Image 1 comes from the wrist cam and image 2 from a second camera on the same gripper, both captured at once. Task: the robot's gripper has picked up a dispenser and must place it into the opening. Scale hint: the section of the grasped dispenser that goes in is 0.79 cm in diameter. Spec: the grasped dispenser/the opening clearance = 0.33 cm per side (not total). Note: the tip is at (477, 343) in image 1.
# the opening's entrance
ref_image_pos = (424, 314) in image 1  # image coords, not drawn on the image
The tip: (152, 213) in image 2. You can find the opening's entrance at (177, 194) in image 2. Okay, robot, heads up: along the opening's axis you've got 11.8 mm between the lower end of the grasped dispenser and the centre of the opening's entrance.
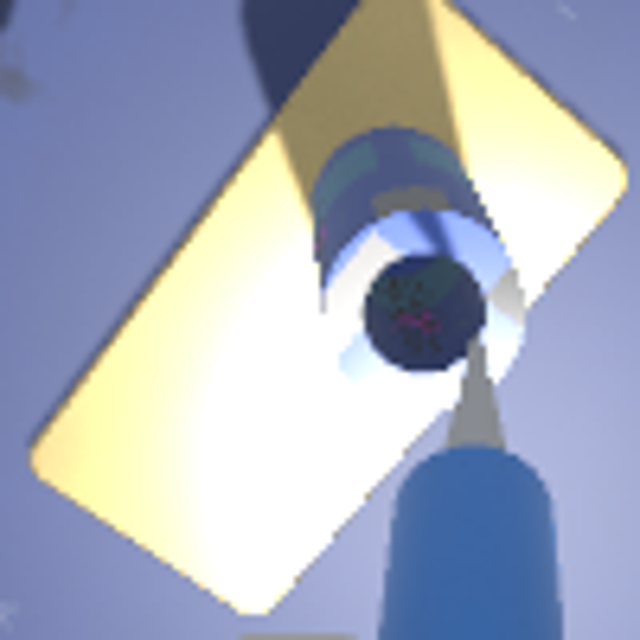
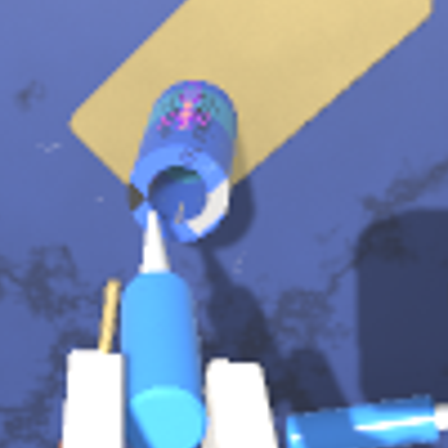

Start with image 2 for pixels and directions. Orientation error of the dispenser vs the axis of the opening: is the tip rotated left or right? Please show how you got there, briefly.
Tip at (152, 213)
50 mm back along its center line: (158, 316)
If it were straight, that would be at (124, 320)
The difference has a component of 31.7 px right
At about 5.27 px/mm, that's 31.7 / 5.27 = 6.0 mm
Its tail end leans asin(6.0 / 50) = 7° that way, so its tip points left
=> Left
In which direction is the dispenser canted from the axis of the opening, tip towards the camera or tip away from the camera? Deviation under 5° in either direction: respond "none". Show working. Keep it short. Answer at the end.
Tip at (152, 213)
50 mm back along its center line: (158, 316)
If it were straight, that would be at (124, 320)
The difference has a component of 10.6 px towards the camera
At about 4.59 px/mm, that's 10.6 / 4.59 = 2.3 mm
Its tail end leans asin(2.3 / 50) = 3° that way, so its tip points away from the camera
=> none
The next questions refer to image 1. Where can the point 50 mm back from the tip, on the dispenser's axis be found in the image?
(472, 547)
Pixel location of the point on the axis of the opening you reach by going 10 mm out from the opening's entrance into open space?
(432, 340)
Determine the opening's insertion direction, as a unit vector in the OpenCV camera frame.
[-0.10, -0.50, 0.86]
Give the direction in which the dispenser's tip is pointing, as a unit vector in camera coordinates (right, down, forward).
[0.02, -0.53, 0.85]
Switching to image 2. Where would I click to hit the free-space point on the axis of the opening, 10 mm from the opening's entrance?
(174, 211)
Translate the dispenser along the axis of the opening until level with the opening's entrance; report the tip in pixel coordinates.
(157, 192)
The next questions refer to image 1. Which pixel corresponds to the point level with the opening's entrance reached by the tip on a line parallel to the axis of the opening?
(465, 312)
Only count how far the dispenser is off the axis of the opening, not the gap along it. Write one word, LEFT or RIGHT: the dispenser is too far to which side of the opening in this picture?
RIGHT
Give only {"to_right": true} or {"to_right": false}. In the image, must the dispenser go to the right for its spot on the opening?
{"to_right": false}
